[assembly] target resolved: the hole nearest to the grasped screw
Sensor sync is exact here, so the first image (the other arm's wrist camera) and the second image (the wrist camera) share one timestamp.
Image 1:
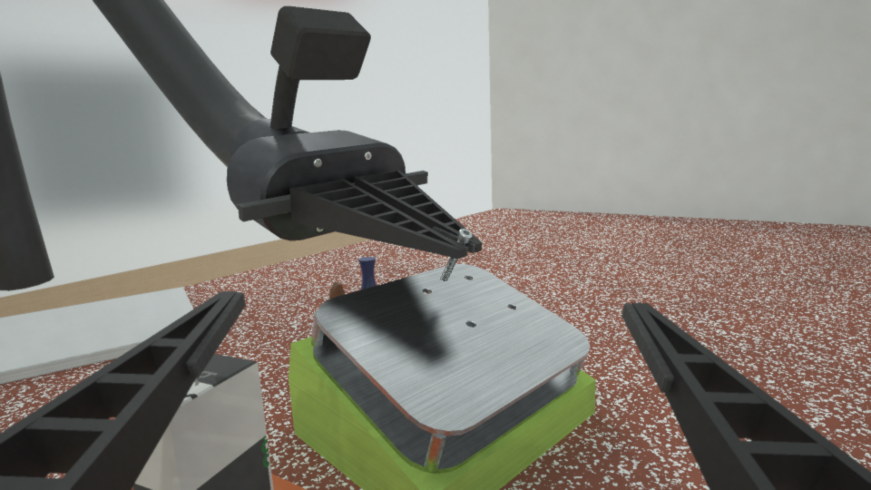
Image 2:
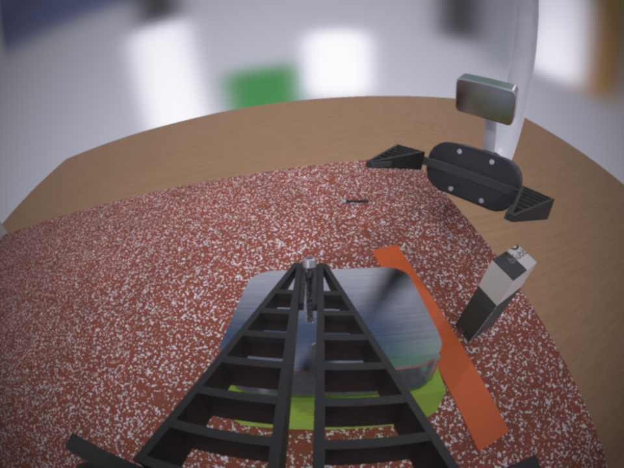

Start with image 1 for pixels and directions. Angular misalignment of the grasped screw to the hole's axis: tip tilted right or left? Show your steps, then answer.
Tip at (443, 279)
30 mm back along its center line: (465, 233)
If it were straight, that would be at (456, 224)
The difference has a component of 11.0 px right
At about 2.16 px/mm, that's 11.0 / 2.16 = 5.1 mm
Its back end leans asin(5.1 / 30) = 10° that way, so its tip points left
Final answer: left
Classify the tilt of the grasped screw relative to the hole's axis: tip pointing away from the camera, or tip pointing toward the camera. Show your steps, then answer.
Tip at (443, 279)
30 mm back along its center line: (465, 233)
If it were straight, that would be at (456, 224)
The difference has a component of 4.8 px toward the camera
At about 0.83 px/mm, that's 4.8 / 0.83 = 5.8 mm
Its back end leans asin(5.8 / 30) = 11° that way, so its tip points away from the camera
Final answer: away
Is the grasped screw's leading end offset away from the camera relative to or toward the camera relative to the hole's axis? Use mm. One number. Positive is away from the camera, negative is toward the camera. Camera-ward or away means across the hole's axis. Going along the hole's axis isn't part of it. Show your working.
Image 1: tip at (443, 279), hole at (426, 291)
Image 2: tip at (310, 321), hole at (316, 346)
Let g be the gap along the axis, d the offset away from image 1's camera, and s the offset to the right in image 1
s ≈ 7.1 mm
In image 1 it looks 7.2 mm out along the axis: 0.86 g + 0.51 d - 0.01 s = 7.2
In image 2 it looks 11.9 mm out along the axis: 0.7 g - 0.43 d + 0.57 s = 11.9
Solving: g = 9.8 mm, d = -2.3 mm
Final answer: -2.3
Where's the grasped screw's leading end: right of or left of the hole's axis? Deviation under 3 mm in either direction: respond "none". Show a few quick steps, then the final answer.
Tip at (443, 279), hole at (426, 291)
Gap along the axis ≈ 9.8 mm
Pushed straight in, it lands at (439, 296)
Its miss has a component of 14.0 px right
Scale that way ≈ 1.98 px/mm
Offset = 14.0 / 1.98 = 7.1 mm
Final answer: right
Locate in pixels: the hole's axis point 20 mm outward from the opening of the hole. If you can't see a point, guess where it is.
(434, 256)
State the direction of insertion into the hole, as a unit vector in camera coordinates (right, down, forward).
[-0.19, 0.89, 0.42]
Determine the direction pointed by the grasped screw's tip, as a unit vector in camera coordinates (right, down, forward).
[-0.33, 0.74, 0.59]
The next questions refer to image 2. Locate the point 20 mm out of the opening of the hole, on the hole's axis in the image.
(314, 313)
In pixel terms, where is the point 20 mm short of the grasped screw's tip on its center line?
(309, 281)
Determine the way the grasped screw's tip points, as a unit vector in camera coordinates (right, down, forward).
[0.01, 0.99, 0.12]
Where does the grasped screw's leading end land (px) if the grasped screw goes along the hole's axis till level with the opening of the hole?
(311, 336)
